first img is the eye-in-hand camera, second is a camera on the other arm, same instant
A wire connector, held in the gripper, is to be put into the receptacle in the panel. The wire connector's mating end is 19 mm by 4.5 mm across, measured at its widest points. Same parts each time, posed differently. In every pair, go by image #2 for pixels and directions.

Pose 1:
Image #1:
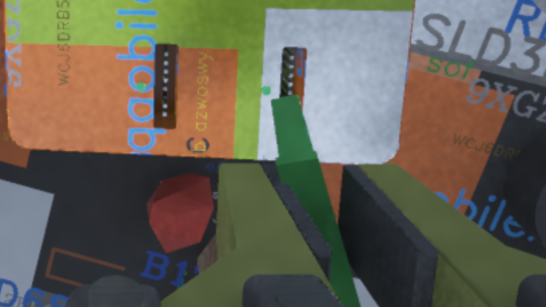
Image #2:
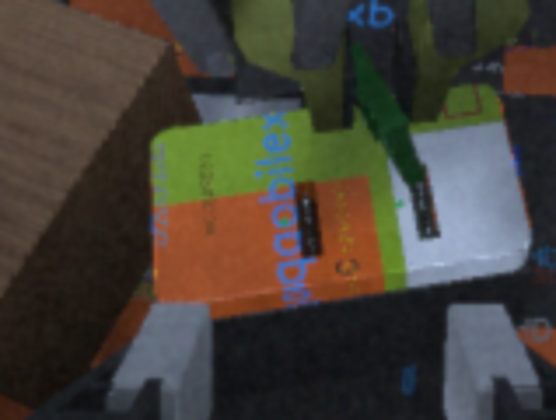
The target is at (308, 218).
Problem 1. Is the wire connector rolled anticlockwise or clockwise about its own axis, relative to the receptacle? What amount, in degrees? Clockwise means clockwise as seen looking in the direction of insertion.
Anticlockwise, 18 degrees
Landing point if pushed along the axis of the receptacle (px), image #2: (399, 205)

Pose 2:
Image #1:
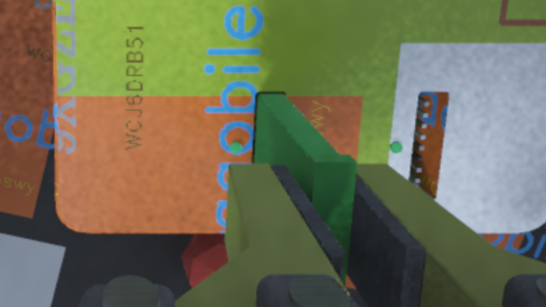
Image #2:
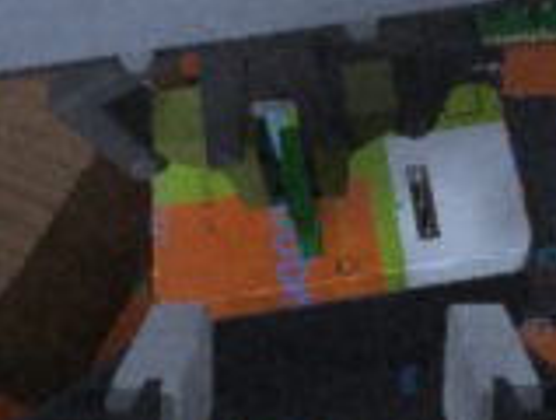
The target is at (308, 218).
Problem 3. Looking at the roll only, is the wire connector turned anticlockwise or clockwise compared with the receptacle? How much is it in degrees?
0 degrees
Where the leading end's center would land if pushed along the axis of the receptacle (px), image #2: (308, 218)

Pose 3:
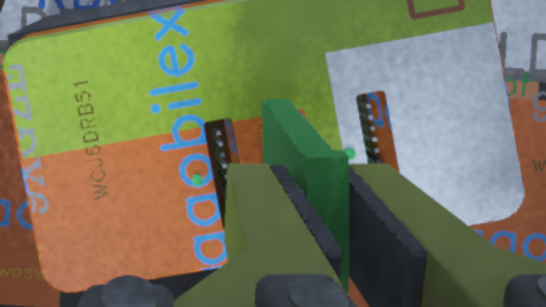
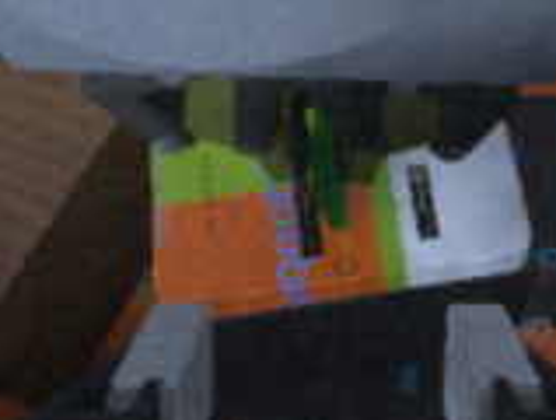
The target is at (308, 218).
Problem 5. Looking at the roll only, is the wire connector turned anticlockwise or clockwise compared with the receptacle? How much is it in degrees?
Clockwise, 8 degrees
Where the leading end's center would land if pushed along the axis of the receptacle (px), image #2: (340, 199)
